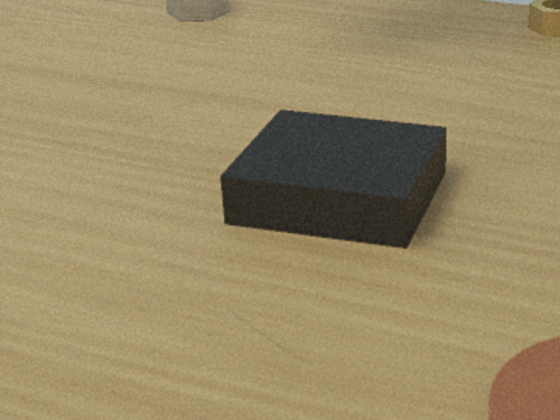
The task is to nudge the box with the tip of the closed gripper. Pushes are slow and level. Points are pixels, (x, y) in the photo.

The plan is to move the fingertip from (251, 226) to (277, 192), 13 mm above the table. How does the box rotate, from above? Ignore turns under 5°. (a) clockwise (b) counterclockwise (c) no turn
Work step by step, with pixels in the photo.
In the photo, it goes mostly up.
The center of mass is at (339, 174).
The push's line passes left of the center of mass.
Pushing up, left of the center of mass, turns it clockwise.
Answer: a
